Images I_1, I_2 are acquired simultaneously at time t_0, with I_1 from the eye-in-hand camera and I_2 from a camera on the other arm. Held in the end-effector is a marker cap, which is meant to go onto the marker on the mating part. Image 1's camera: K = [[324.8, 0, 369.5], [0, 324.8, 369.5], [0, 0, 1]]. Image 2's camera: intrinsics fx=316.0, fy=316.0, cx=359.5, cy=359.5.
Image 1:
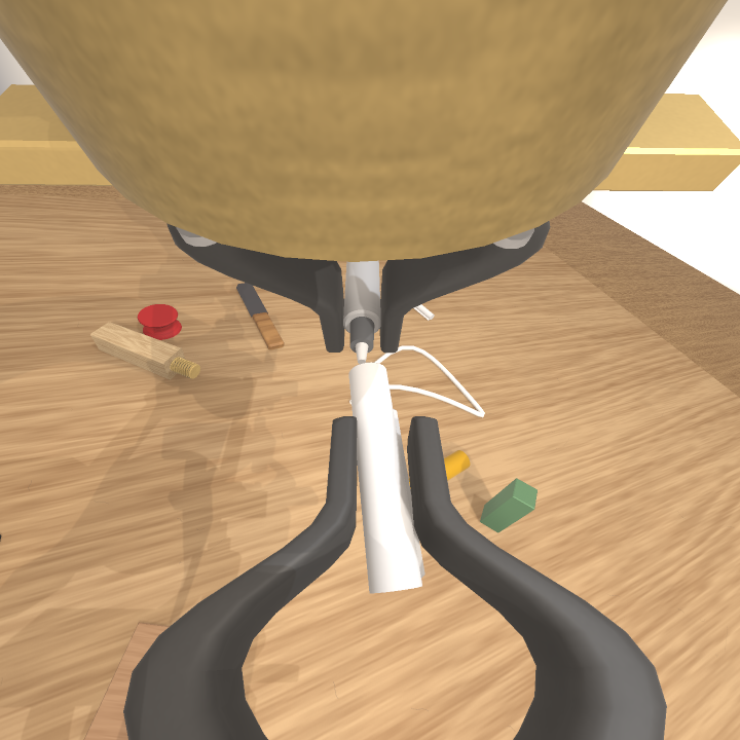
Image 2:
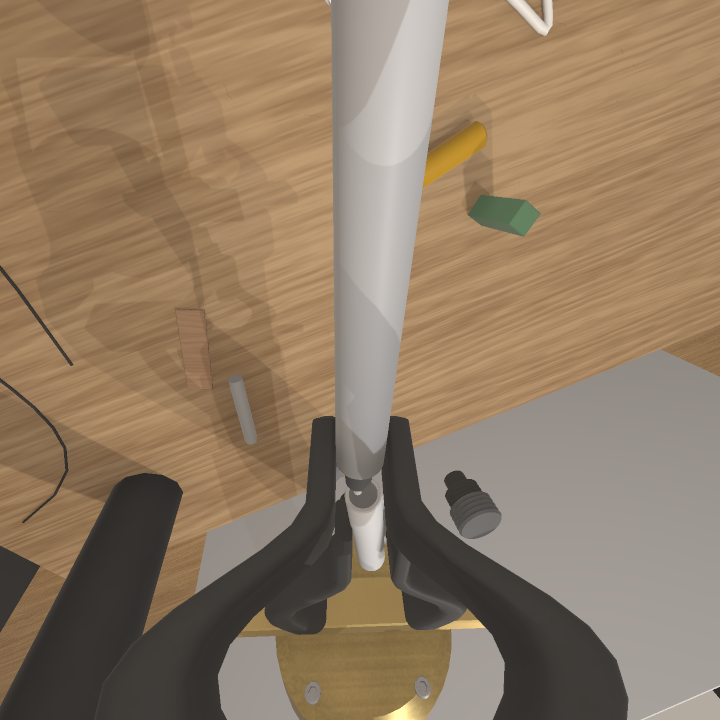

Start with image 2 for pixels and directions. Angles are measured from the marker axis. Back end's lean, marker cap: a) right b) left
a
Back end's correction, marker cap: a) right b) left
b
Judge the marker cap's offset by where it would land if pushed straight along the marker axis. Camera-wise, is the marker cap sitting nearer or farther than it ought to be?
farther
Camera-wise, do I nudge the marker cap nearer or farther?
nearer
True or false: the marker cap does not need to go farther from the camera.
True
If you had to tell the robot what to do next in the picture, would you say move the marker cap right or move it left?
I'd say move it left.
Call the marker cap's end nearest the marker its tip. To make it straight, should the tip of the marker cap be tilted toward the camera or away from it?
The tip should be tilted 5° away from the camera.
